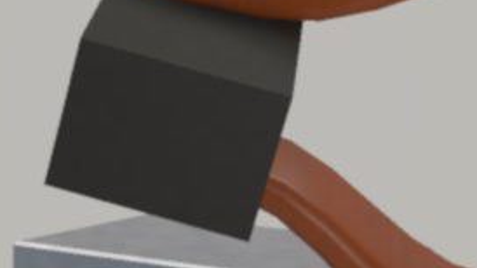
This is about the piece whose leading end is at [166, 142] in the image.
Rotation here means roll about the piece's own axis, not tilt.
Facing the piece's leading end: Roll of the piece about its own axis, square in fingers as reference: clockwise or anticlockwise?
clockwise

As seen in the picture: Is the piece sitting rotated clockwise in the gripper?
yes

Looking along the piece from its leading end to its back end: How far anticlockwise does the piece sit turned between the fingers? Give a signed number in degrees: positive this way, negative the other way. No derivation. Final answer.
-4

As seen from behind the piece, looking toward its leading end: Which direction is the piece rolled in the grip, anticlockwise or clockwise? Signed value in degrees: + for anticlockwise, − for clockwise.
4
